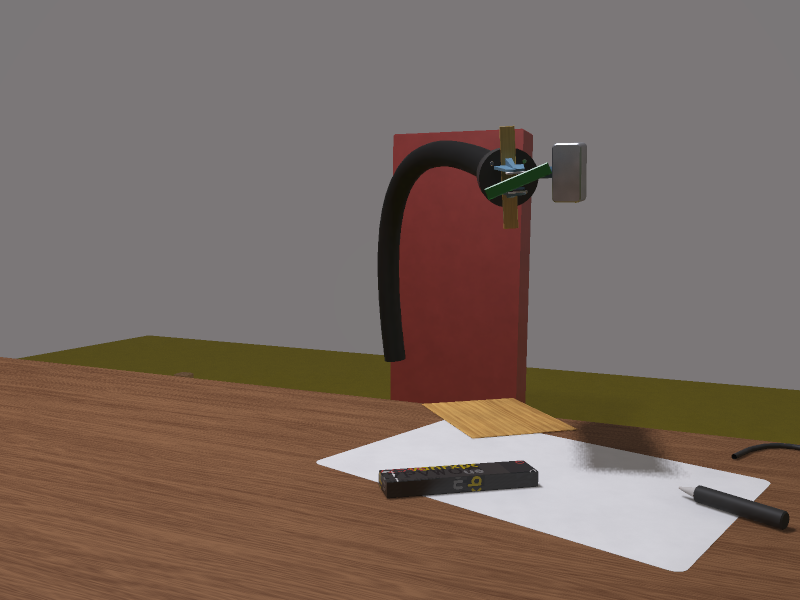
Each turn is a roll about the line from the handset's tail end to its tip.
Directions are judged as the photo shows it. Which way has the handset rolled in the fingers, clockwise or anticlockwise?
anticlockwise
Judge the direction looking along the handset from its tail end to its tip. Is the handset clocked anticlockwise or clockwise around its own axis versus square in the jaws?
clockwise
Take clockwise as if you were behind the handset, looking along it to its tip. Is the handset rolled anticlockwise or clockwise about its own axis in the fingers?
clockwise
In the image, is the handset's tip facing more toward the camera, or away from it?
toward
